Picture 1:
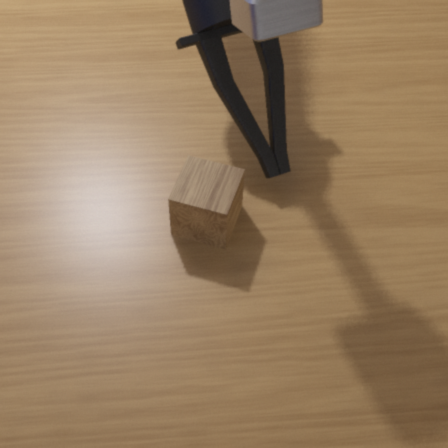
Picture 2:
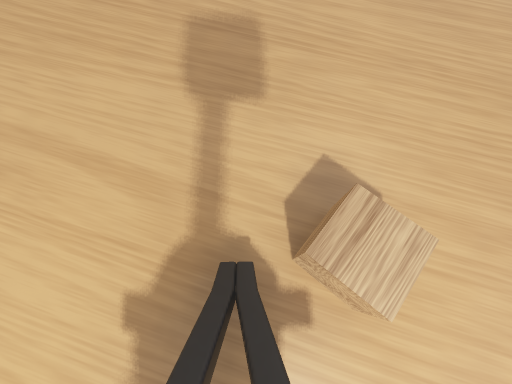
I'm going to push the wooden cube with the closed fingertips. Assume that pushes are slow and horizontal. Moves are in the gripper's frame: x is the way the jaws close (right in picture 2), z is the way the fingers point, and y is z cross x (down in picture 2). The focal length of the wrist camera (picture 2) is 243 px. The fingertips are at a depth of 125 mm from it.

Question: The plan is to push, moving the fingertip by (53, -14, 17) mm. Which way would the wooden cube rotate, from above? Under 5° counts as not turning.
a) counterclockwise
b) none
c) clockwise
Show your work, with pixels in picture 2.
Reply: The push goes from (236, 268) to (333, 223).
In picture 2, it goes mostly right.
The center of mass is at (354, 251). Projected to the push's height, it's at (350, 252).
The push's line passes above the center of mass.
Pushing right, above the center of mass, turns it clockwise.
Answer: c
